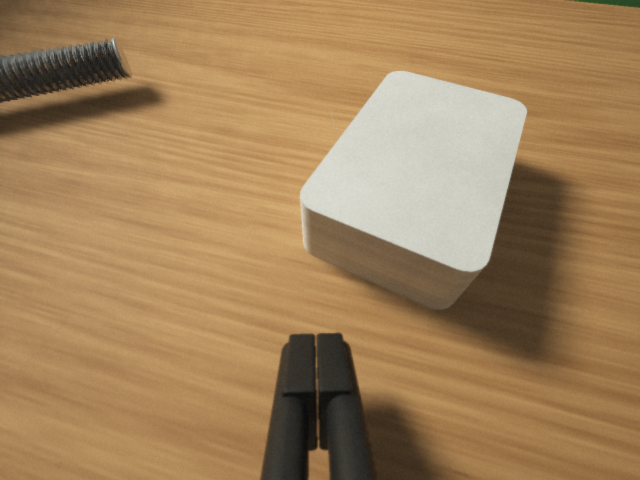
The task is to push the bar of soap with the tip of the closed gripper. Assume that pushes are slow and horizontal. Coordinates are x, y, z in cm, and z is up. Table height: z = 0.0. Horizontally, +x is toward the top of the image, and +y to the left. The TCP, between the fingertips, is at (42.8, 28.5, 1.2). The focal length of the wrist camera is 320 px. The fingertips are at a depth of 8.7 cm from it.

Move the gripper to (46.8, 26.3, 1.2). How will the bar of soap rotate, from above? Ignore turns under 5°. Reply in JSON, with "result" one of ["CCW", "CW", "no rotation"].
{"result": "no rotation"}

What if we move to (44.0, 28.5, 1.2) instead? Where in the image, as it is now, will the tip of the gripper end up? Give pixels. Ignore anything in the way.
(316, 317)
